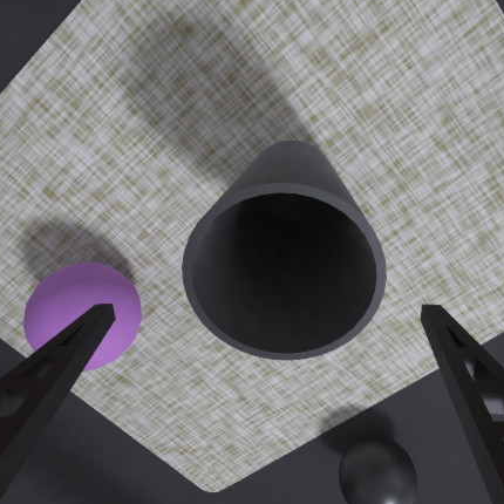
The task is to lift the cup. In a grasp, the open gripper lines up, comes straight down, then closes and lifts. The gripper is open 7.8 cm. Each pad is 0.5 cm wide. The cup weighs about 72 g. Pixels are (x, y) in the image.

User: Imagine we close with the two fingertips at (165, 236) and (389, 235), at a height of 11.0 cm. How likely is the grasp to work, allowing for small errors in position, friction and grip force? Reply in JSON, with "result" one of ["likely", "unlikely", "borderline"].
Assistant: {"result": "borderline"}
